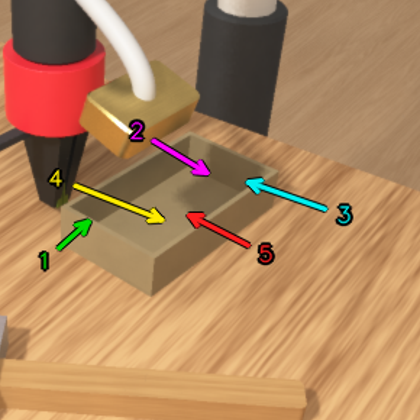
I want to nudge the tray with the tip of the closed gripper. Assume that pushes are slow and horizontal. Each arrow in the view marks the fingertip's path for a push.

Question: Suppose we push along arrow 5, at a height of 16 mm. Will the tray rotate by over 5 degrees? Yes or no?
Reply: No
